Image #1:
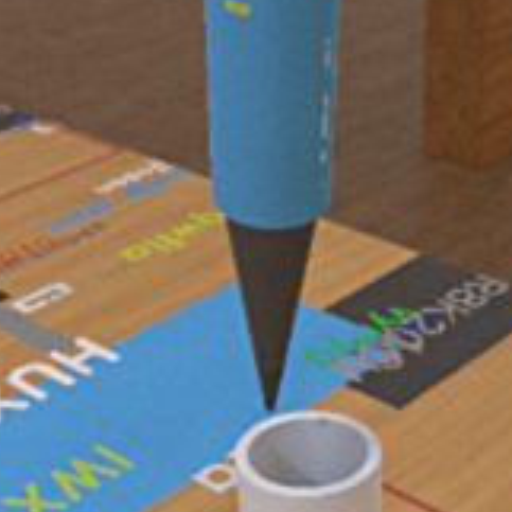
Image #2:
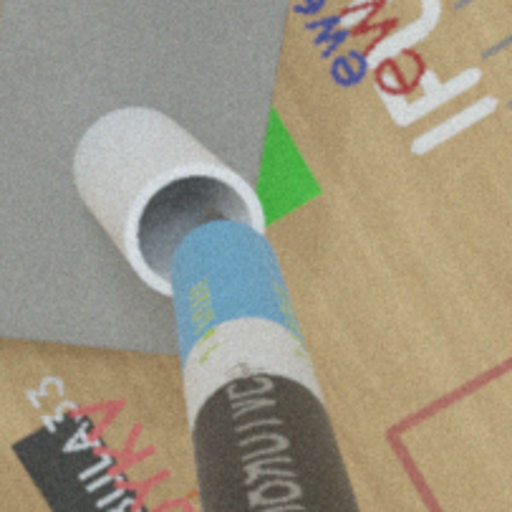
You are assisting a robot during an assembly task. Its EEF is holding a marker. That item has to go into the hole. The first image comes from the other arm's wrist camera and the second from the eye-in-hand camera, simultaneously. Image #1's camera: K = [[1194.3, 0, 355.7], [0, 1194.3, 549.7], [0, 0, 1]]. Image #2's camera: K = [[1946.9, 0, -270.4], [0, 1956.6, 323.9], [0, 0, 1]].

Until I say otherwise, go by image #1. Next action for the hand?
Swing the marker's rear end 3.7° left and 8.4° farther from the camera, pivoting on its leading end. Move the marker 4.4 mm right. Then push it straight in.
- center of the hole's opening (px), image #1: x=307, y=451
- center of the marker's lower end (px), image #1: x=270, y=408
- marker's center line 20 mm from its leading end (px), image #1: x=270, y=271
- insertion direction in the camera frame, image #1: [0.02, 0.77, 0.64]
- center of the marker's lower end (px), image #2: x=210, y=211
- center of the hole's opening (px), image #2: x=194, y=231
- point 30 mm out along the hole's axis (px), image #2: x=246, y=286
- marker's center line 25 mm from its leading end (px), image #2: x=221, y=261
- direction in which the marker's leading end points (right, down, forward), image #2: [0.18, -0.30, 0.94]
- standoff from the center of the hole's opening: 7.3 mm
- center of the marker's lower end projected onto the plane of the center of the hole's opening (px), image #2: x=198, y=199
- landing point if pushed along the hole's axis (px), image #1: x=273, y=456

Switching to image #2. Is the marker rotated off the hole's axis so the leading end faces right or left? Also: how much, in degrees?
9.0° right

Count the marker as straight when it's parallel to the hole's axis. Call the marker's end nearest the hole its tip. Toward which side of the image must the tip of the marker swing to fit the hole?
Left
